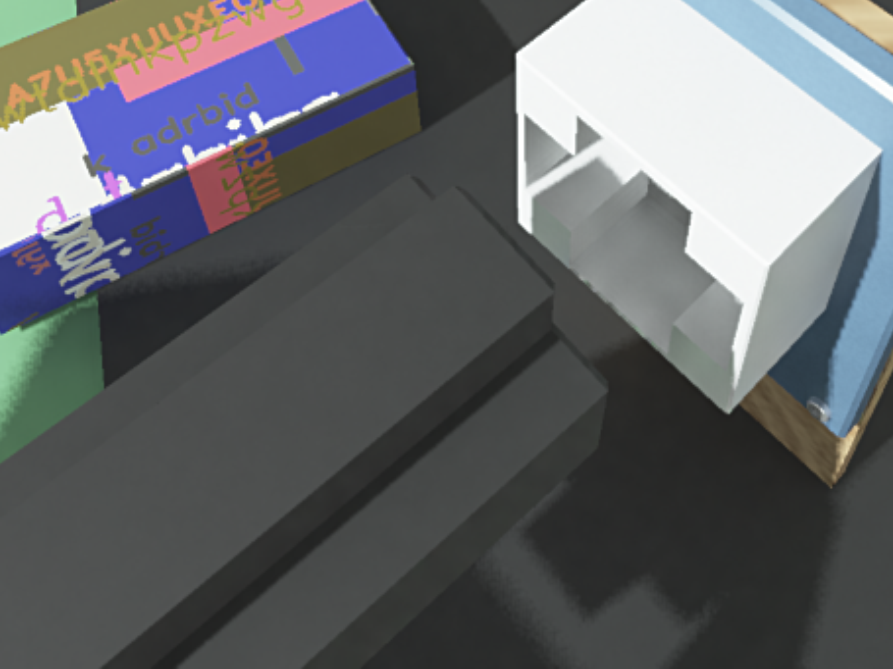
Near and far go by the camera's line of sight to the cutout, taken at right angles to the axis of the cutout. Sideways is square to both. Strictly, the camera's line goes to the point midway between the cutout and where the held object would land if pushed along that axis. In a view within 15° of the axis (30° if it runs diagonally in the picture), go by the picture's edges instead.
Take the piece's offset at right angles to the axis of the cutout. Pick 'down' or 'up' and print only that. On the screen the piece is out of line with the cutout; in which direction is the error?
up
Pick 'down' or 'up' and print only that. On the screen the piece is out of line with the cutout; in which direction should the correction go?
down
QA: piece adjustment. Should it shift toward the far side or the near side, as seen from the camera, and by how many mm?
Far side, 5.3 mm
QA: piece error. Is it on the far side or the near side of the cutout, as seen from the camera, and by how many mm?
Near side, 5.3 mm
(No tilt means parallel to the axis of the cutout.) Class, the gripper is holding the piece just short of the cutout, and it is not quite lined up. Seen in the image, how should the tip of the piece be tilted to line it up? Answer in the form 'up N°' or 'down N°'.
up 3°
